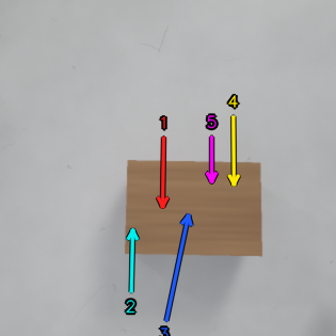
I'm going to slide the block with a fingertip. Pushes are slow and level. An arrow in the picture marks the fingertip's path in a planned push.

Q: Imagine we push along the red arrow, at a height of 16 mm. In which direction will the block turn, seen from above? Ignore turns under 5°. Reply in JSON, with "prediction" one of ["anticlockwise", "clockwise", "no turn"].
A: {"prediction": "anticlockwise"}
